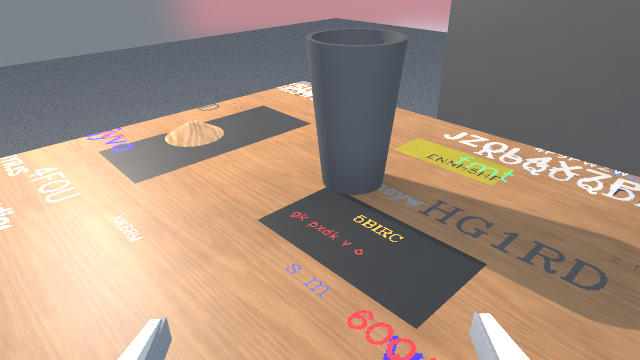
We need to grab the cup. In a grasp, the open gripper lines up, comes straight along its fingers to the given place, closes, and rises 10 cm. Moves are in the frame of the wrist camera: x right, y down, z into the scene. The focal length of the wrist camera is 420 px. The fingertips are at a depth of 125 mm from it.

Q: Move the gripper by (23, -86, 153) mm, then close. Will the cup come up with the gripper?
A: Yes.

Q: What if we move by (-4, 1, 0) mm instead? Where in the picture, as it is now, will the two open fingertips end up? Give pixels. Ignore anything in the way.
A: (155, 331) and (456, 326)

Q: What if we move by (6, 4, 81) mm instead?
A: (240, 278) and (423, 275)

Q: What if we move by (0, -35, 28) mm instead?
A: (197, 205) and (443, 201)
